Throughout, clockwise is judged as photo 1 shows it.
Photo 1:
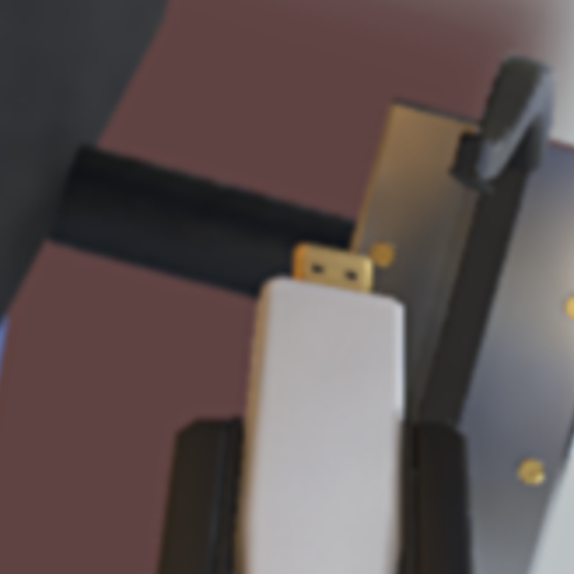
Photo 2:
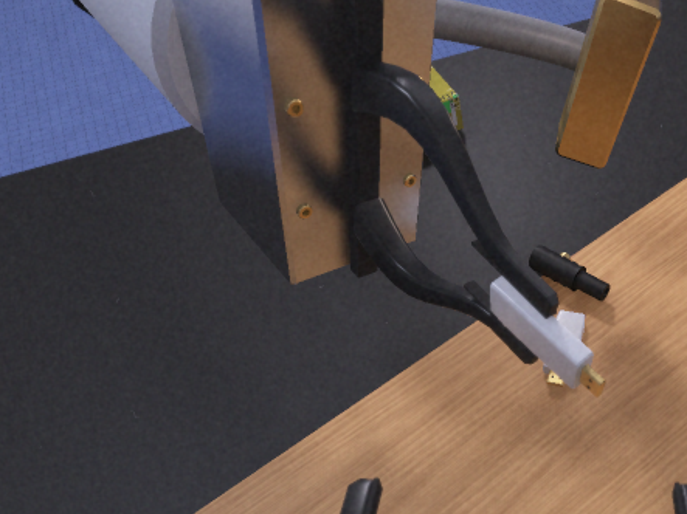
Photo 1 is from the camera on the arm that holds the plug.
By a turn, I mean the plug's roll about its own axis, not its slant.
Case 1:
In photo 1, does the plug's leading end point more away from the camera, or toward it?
away
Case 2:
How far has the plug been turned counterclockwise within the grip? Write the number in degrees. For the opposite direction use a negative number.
-14.1
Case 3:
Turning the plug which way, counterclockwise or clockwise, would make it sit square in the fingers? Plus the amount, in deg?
14.1° counterclockwise
